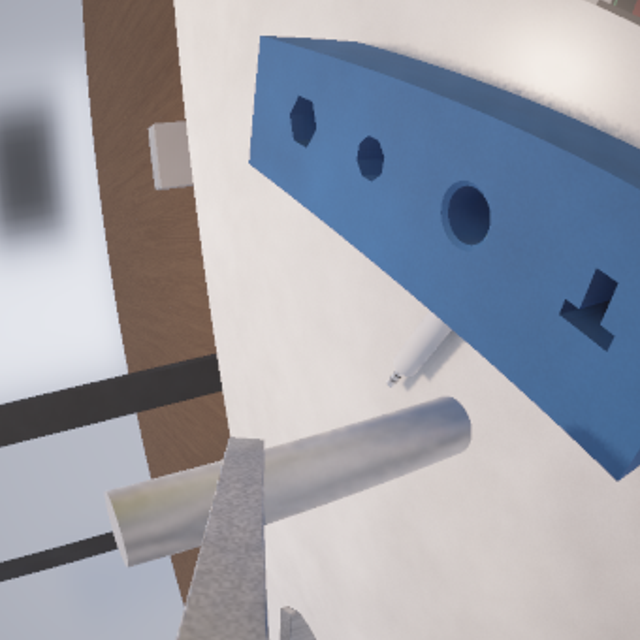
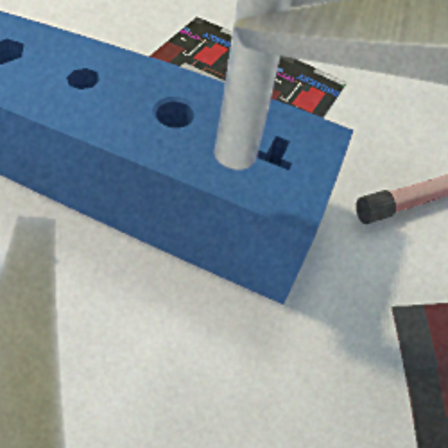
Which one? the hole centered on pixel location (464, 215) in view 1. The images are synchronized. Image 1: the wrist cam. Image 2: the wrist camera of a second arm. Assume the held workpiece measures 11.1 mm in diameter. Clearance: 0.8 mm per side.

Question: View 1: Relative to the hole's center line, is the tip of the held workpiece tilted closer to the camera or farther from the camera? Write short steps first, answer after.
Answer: If it were straight, the held workpiece would be seen about 51° from end-on
It's seen about 50° from end-on
Its tail end leans 51 - 50 = 1° closer to the camera, so its tip points farther from the camera
Answer: Farther

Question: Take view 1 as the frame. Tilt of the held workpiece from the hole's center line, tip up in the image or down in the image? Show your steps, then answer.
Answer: Tip at [450, 425]
50 mm back along its center line: [190, 509]
If it were straight, that would be at [190, 517]
The difference has a component of 10.0 px up in the image
At about 6.71 px/mm, that's 10.0 / 6.71 = 1.5 mm
Its tail end leans asin(1.5 / 50) = 2° that way, so its tip points down in the image
Answer: Down

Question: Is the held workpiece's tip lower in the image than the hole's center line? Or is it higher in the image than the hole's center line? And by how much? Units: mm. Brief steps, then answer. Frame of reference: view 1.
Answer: Tip at [450, 425], hole at [464, 215]
Gap along the axis ≈ 20.5 mm
Pushed straight in, it lands at [521, 396]
Its miss has a component of 190.5 px down in the image
Scale that way ≈ 4.86 px/mm
Offset = 190.5 / 4.86 = 39.2 mm
Answer: Lower, 39.2 mm

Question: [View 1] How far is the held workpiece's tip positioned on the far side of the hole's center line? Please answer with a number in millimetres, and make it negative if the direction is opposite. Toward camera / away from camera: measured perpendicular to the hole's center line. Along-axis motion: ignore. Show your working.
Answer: View 1: tip at [450, 425], hole at [464, 215]
View 2: tip at [235, 153], hole at [175, 111]
Let g be the gap along the axis, d the offset away from view 1's camera, and s the offset downward in view 1
s ≈ 39.2 mm
In view 1 it looks 5.5 mm out along the axis: 0.71 g + 0.69 d - 0.16 s = 5.5
In view 2 it looks 16.3 mm across the axis (right is positive): -0.95 d + 0.32 s = 16.3
Solving: g = 20.4 mm, d = -4.0 mm
Answer: -4.0
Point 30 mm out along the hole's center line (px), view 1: [347, 228]
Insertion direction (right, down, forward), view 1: [0.87, -0.22, 0.44]
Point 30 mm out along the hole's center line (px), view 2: [180, 36]
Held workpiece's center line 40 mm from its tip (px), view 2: [260, 19]
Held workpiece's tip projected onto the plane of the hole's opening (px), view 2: [225, 202]
